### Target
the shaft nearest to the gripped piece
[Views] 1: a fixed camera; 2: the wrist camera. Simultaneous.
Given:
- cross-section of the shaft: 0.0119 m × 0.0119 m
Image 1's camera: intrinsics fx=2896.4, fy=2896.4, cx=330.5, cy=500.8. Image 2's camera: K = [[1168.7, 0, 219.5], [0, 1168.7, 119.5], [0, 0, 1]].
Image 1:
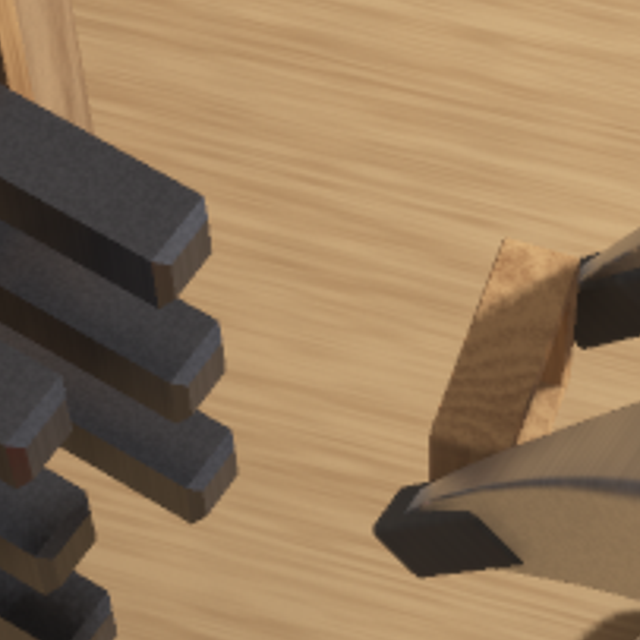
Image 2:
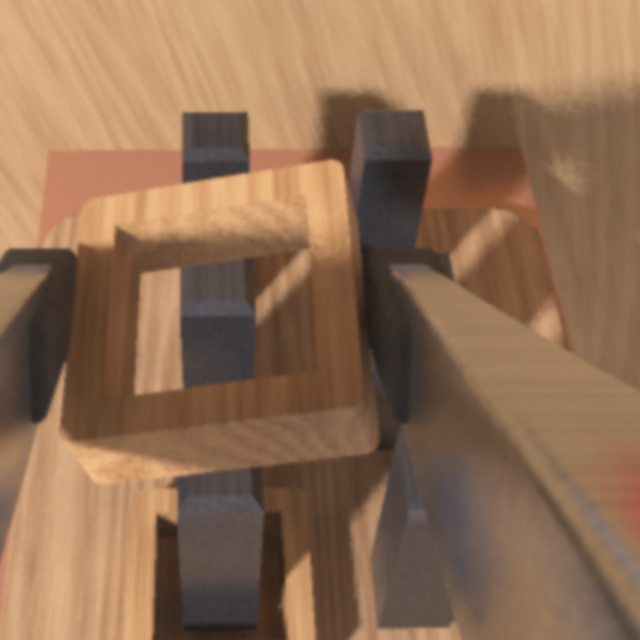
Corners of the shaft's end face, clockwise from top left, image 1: (208, 218), (212, 252), (175, 299), (171, 265)
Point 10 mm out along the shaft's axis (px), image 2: (219, 430)
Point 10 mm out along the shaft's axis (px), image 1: (254, 294)
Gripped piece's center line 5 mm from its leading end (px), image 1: (504, 404)
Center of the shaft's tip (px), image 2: (219, 465)
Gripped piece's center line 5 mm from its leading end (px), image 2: (220, 316)
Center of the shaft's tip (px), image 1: (191, 258)
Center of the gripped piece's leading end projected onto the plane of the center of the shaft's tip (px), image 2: (229, 514)
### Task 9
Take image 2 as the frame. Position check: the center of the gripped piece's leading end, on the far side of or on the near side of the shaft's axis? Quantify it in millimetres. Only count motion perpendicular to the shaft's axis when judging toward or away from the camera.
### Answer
Near side, 7.1 mm
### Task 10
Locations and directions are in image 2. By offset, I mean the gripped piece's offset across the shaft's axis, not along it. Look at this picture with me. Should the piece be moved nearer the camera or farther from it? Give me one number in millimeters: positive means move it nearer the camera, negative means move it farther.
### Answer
-7.1 mm
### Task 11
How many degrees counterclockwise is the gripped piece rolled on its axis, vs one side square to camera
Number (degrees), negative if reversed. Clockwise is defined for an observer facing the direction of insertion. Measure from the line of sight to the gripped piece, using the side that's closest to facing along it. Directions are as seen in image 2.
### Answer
-21
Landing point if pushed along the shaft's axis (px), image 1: (182, 236)
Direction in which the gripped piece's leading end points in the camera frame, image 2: [0.24, 0.65, 0.72]
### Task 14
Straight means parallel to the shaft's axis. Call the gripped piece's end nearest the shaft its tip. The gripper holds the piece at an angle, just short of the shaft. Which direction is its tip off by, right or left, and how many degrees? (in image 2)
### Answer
Right, 14 degrees
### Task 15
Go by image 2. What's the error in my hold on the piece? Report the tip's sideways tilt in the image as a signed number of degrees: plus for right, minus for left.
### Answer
14°
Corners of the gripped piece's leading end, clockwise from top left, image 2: (108, 249), (356, 211), (381, 453), (90, 487)
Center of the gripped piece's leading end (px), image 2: (231, 341)
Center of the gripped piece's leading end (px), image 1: (465, 393)
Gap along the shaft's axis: 43.1 mm
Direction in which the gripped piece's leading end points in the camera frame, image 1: [-0.94, -0.28, 0.18]
